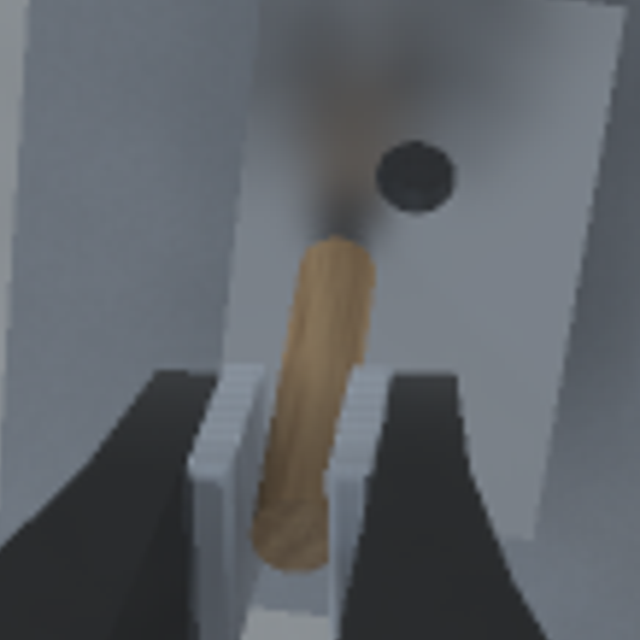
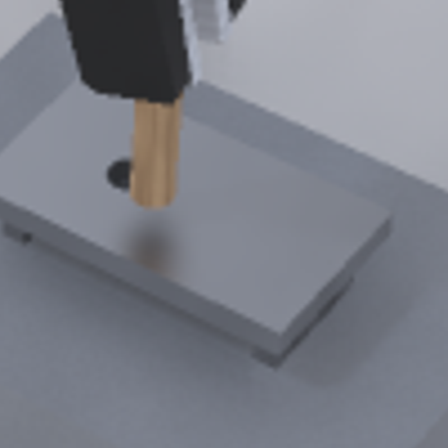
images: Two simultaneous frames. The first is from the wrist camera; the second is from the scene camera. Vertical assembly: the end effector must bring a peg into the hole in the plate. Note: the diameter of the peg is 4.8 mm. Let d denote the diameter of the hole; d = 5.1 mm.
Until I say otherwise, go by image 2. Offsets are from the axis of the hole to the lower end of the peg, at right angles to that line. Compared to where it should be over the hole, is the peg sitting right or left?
right

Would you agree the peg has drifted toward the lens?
Yes

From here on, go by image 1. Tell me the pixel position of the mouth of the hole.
[416, 178]

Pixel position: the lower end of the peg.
[337, 272]

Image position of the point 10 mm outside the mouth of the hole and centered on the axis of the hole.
[408, 250]

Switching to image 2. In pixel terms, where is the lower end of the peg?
[152, 193]

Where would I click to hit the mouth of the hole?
[129, 174]

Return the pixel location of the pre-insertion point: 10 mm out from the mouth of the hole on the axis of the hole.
[132, 107]

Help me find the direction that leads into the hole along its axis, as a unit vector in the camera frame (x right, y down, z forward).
[0.10, 0.69, 0.72]

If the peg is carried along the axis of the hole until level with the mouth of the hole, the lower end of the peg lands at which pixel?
[151, 216]

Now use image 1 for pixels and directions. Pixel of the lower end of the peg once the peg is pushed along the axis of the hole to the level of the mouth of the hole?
[341, 246]
